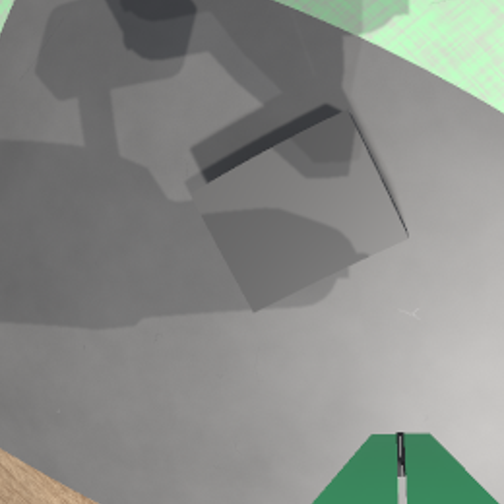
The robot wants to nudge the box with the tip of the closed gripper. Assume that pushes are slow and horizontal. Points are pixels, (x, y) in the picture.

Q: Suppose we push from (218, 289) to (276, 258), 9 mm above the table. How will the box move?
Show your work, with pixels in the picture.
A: In the picture, it goes mostly right.
The center of mass is at (302, 210).
The push's line passes below the center of mass.
Pushing right, below the center of mass, turns it counterclockwise.
Answer: It slides, and turns counterclockwise by about 20° (seen from above).
